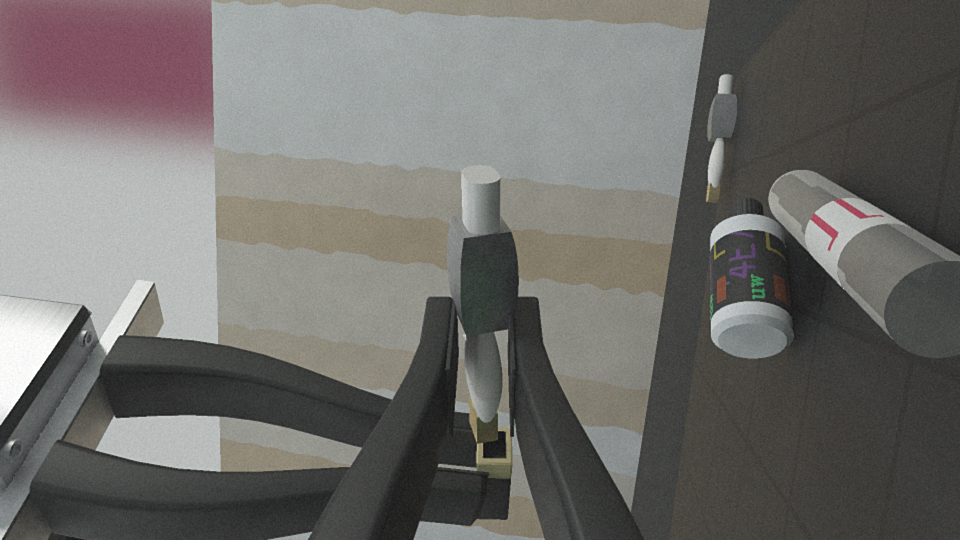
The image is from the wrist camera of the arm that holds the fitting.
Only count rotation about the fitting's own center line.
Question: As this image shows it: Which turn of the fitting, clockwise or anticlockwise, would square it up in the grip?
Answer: Clockwise
